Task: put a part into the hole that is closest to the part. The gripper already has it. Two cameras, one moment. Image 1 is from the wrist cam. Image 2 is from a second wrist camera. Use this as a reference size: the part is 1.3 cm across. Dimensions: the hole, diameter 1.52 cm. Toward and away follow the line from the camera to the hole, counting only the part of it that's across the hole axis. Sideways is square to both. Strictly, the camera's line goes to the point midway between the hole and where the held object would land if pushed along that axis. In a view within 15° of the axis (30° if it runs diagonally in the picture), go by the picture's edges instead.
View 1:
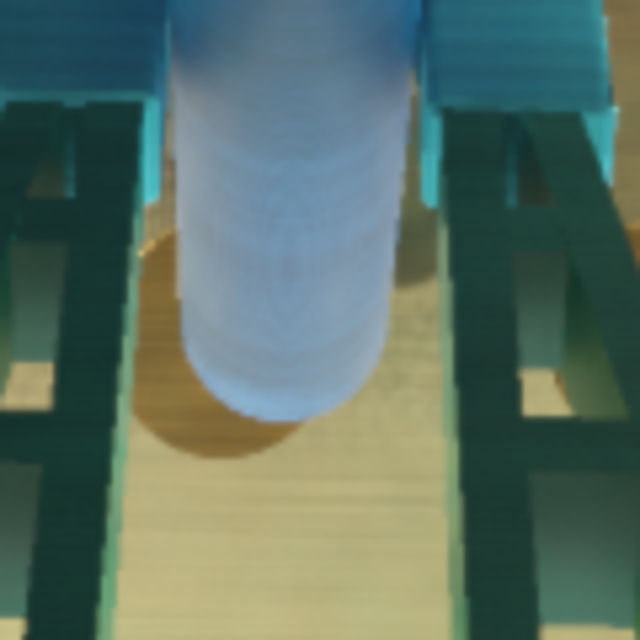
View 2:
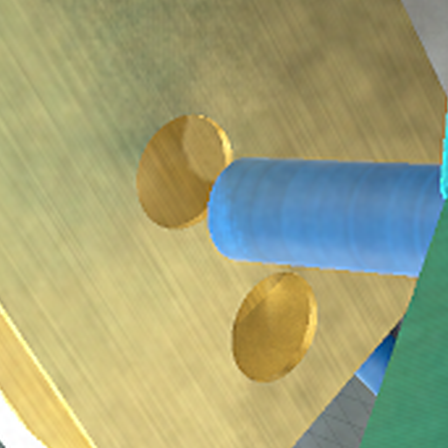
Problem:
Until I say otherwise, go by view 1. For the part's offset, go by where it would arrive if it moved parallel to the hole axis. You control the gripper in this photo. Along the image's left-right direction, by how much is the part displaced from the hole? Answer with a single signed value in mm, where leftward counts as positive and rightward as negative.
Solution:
-4.0 mm

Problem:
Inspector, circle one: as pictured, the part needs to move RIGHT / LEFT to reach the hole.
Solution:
Left

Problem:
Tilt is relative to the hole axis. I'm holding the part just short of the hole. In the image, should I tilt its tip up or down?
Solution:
Up

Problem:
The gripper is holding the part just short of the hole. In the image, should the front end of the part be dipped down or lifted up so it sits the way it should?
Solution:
up
